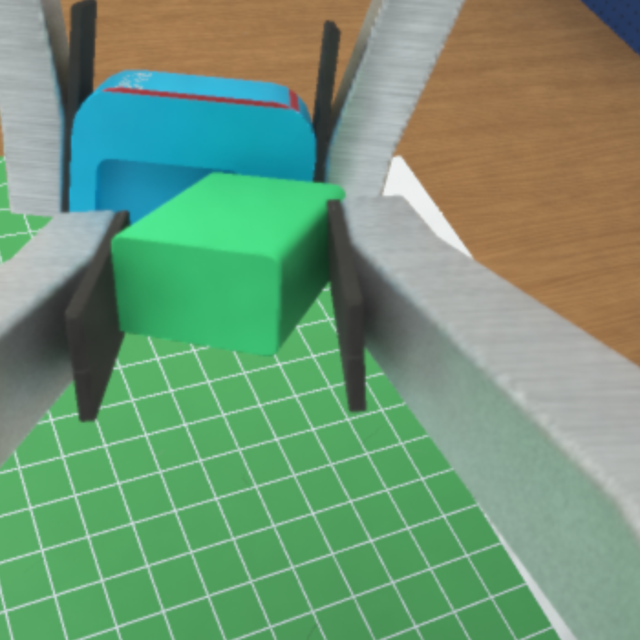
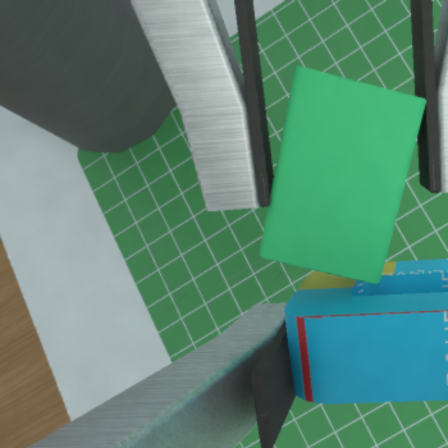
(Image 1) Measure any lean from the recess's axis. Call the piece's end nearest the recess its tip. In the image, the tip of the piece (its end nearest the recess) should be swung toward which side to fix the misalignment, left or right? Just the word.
left

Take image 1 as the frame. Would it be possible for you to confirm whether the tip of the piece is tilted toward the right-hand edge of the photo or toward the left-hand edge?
It is tilted toward the right-hand edge.

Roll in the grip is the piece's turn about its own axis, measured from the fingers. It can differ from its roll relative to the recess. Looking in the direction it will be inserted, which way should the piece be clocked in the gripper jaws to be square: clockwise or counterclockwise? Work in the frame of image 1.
Counterclockwise

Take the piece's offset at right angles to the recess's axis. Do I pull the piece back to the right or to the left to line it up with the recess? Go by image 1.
left

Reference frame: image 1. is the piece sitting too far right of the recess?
yes

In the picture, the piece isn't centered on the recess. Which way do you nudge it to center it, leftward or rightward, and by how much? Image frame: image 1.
Leftward, 17.3 mm

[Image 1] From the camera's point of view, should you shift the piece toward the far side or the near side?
The far side

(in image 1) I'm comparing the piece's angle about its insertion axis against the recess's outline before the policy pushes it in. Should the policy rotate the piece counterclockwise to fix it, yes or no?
No.

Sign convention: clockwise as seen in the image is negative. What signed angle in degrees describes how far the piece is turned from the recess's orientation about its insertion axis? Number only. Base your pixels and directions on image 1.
5
